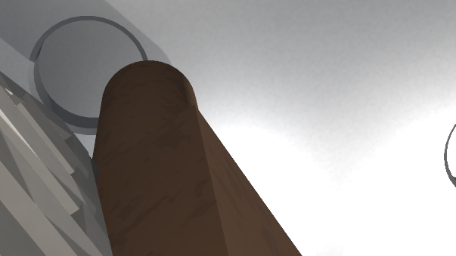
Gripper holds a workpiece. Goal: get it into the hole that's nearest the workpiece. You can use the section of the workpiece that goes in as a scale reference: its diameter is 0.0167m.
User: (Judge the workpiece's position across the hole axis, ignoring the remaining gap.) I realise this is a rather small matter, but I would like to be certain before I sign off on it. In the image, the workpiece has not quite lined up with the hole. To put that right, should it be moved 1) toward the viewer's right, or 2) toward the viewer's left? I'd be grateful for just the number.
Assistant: 2

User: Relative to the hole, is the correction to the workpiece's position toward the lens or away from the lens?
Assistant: Toward the lens

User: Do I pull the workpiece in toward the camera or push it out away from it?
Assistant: Pull it in toward the camera, 2.3 mm.
